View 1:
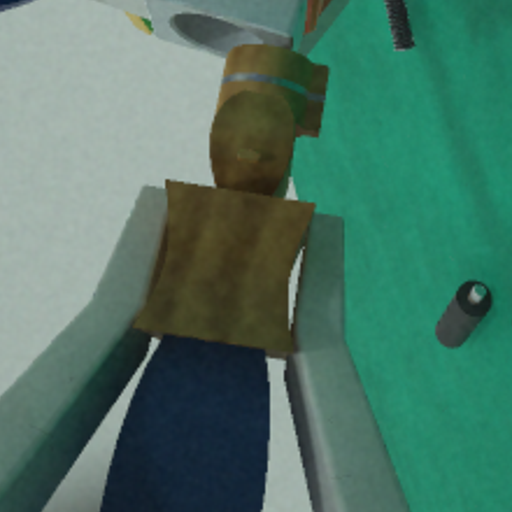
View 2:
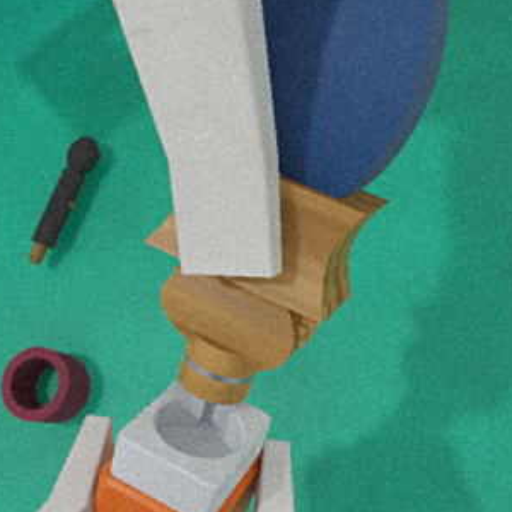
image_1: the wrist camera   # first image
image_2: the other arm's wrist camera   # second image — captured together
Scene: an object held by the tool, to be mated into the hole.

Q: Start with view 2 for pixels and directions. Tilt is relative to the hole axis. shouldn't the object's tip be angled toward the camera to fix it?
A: no
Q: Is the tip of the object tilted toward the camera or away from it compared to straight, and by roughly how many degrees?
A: Toward the camera, 7°
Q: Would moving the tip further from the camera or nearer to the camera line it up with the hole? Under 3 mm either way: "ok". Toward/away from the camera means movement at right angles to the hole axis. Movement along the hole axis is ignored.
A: nearer
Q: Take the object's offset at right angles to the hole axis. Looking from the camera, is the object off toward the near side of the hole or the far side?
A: Far side
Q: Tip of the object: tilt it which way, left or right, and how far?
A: 3° to the right
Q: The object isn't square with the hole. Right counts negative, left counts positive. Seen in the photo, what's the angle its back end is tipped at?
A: -3°
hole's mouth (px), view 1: (219, 38)
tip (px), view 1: (271, 59)
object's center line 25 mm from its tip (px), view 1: (240, 230)
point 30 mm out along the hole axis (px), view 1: (149, 231)
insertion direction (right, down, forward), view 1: [0.28, -0.88, 0.38]
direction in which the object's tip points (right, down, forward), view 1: [0.14, -0.92, 0.37]
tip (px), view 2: (212, 385)
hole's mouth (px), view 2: (199, 424)
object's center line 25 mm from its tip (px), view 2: (256, 257)
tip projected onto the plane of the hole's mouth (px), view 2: (210, 393)
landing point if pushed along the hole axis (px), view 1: (275, 48)
